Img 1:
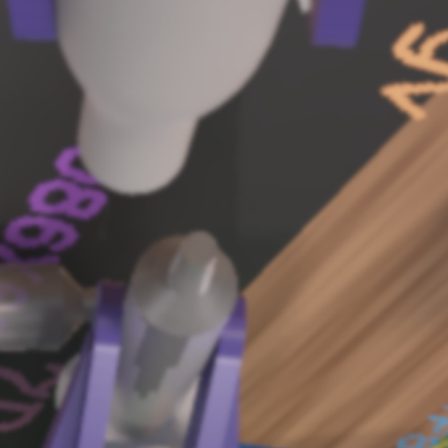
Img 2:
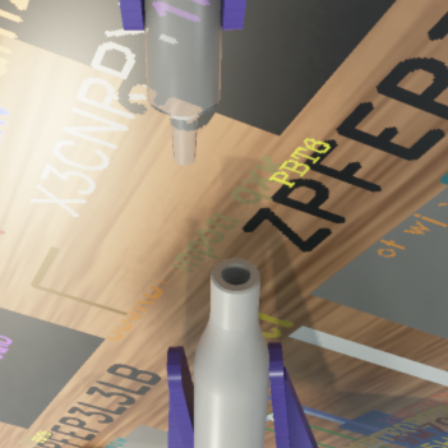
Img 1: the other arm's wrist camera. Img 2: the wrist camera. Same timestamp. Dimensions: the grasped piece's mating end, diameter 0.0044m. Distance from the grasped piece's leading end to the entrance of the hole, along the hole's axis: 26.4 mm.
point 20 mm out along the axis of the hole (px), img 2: (239, 190)
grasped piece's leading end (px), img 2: (184, 158)
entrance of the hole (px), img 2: (235, 274)
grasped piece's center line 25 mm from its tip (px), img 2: (182, 22)
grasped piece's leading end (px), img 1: (200, 248)
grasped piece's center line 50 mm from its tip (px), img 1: (150, 373)
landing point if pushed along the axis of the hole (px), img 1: (239, 149)
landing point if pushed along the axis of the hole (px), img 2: (185, 272)
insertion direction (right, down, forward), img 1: [0.12, -0.26, -0.96]
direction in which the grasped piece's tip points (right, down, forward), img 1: [0.12, -0.26, -0.96]
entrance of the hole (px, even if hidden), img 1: (132, 143)
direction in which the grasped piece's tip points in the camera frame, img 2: [0.01, 0.79, 0.61]
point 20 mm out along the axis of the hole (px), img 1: (113, 223)
